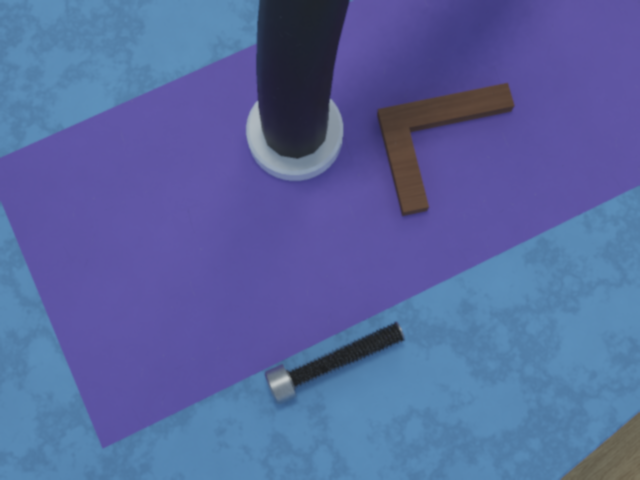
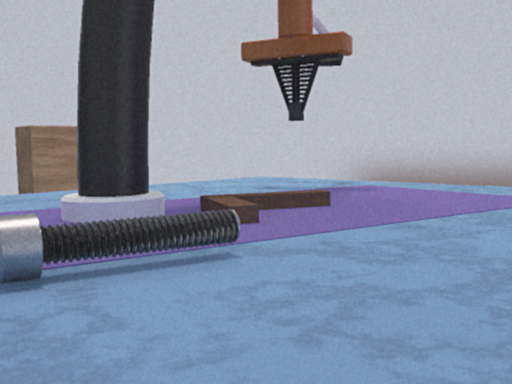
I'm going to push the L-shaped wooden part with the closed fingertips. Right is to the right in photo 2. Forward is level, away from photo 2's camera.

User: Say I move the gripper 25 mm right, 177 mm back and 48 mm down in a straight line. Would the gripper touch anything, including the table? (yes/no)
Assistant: no
